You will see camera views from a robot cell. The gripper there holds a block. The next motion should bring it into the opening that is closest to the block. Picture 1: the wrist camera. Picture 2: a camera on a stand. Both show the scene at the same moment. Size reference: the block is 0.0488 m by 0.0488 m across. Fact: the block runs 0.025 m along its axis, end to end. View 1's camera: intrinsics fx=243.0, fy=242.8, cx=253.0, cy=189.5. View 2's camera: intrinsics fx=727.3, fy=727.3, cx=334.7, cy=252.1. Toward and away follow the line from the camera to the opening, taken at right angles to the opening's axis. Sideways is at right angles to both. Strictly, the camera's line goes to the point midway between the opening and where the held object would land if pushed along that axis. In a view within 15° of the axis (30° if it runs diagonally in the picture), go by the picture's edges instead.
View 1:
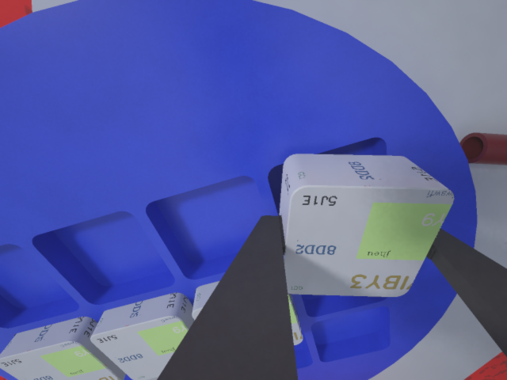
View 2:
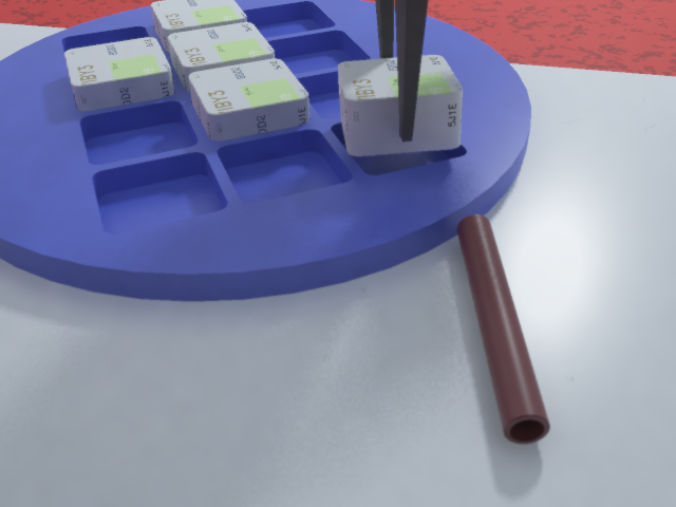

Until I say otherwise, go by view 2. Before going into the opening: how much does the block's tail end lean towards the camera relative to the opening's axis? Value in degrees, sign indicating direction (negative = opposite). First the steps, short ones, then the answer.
Leading end at (397, 130)
20 mm back along its center line: (397, 87)
If it were straight, that would be at (399, 89)
The difference has a component of 1.7 px further from the camera
At about 1.02 px/mm, that's 1.7 / 1.02 = 1.7 mm
Its tail end leans asin(1.7 / 20) = 5° that way, so its leading end points nearer to the camera
Answer: -5

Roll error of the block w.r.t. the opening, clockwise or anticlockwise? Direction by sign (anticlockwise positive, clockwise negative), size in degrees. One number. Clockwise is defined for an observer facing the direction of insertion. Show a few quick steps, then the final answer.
Across its leading end, its midline runs from (343, 134) to (451, 126)
Matched to the opening, that would run from (347, 140) to (445, 120)
So it's rolled about 17° clockwise
Answer: -17

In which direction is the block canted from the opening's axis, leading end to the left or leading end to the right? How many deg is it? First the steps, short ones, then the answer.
Leading end at (397, 130)
20 mm back along its center line: (397, 87)
If it were straight, that would be at (399, 89)
The difference has a component of 2.0 px to the left
At about 2.3 px/mm, that's 2.0 / 2.3 = 0.9 mm
Its tail end leans asin(0.9 / 20) = 3° that way, so its leading end points to the right
Answer: 3° right

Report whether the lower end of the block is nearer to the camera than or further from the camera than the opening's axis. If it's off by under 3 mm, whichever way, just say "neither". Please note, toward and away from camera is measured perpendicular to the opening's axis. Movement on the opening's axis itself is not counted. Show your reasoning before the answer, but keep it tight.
View 2: leading end at (397, 130), opening at (396, 139)
View 1: leading end at (336, 207), opening at (332, 202)
Let g be the gap along the axis, d the offset away from view 2's camera, and s the offset to the right in view 2
s ≈ 0.1 mm
In view 2 it looks 4.1 mm out along the axis: 0.87 g + 0.49 d = 4.1
In view 1 it looks 3.0 mm out along the axis: 0.61 g - 0.57 d - 0.55 s = 3.0
Solving: g = 4.8 mm, d = -0.2 mm
Answer: neither
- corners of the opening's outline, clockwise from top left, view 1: (264, 168), (386, 133), (388, 229), (289, 255)
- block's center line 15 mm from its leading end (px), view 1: (347, 230)
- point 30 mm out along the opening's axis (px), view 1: (363, 247)
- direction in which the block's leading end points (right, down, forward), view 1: [0.02, -0.50, 0.87]
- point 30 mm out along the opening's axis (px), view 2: (399, 78)
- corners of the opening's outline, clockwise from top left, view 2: (327, 125), (421, 106), (471, 154), (368, 177)
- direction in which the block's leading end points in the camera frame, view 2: [0.05, 0.83, 0.55]
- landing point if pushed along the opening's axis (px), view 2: (397, 139)
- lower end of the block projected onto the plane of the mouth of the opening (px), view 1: (332, 201)
